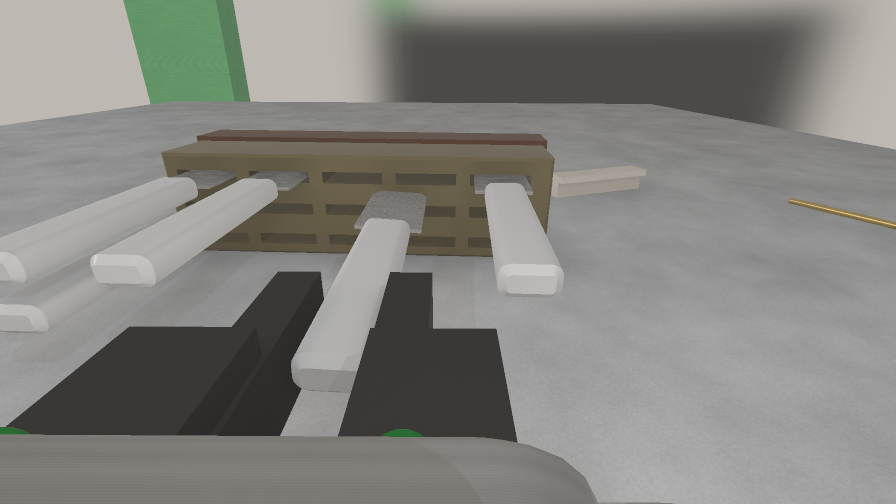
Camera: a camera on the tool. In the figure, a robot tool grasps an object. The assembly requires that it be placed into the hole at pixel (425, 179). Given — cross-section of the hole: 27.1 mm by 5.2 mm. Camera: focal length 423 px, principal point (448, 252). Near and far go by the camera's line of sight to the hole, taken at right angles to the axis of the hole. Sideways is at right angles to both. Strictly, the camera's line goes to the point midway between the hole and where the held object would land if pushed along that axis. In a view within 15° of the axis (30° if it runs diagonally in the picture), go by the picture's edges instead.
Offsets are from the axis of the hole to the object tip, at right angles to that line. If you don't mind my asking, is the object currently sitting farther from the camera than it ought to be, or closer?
farther
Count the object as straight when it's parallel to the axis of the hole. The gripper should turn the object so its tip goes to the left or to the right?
So the tip goes to the right.
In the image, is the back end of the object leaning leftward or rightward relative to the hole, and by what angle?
Rightward, 2°
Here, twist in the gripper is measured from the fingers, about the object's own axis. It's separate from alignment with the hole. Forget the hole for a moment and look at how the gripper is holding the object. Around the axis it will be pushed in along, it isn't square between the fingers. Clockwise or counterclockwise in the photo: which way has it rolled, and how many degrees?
clockwise, 4 degrees
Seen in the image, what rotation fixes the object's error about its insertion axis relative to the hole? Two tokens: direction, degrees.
anticlockwise 4
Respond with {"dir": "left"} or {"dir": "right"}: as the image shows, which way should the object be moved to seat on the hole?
{"dir": "right"}
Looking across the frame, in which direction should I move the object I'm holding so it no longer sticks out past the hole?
To the right.
